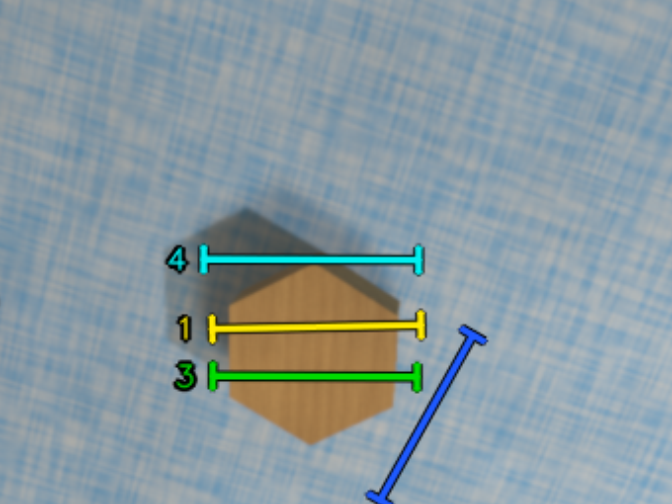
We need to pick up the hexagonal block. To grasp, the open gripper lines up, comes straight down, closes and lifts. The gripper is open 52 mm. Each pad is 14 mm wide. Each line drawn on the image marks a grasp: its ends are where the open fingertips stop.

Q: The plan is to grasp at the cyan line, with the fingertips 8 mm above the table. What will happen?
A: It slips out as the fingers close.
